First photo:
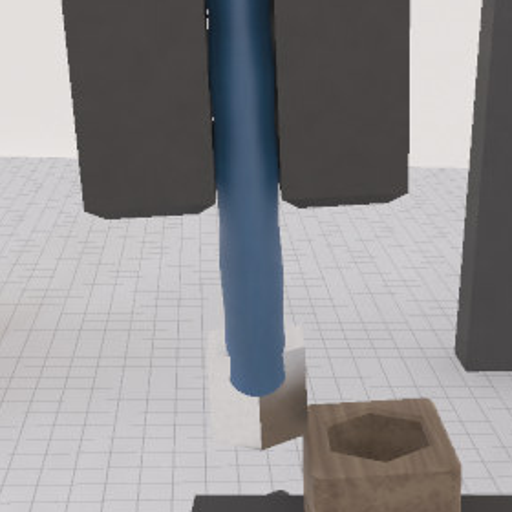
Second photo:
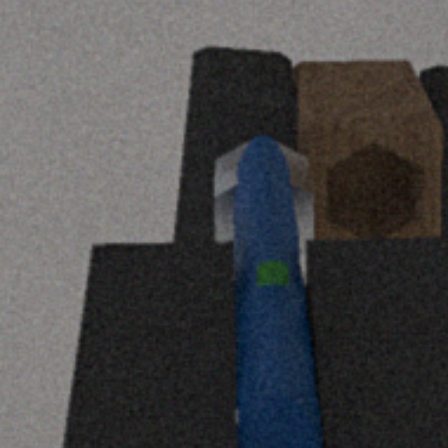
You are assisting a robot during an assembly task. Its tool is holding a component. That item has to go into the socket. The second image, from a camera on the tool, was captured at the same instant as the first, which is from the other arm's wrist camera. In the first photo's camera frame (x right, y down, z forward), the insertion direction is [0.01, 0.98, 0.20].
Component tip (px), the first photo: (259, 426)
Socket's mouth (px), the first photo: (377, 433)
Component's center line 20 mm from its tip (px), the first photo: (251, 261)
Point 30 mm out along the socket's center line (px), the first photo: (375, 180)
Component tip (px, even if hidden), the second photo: (261, 182)
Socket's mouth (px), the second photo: (373, 195)
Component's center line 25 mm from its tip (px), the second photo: (268, 284)
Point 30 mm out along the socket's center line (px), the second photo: (412, 322)
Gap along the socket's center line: 1 mm
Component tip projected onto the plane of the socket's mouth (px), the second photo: (261, 180)
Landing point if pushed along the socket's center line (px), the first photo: (259, 431)
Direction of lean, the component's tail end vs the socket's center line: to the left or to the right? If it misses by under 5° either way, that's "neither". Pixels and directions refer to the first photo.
neither
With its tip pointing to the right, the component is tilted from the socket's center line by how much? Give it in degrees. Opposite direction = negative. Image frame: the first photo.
+1
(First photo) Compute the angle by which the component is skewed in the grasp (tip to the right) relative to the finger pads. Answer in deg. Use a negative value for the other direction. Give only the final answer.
0
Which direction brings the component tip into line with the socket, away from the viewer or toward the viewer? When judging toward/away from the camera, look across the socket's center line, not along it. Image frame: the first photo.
Toward
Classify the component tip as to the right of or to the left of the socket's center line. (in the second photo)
Left
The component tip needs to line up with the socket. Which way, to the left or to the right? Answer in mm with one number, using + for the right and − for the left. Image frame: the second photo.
+13
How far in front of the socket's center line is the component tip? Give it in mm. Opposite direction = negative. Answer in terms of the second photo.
+5
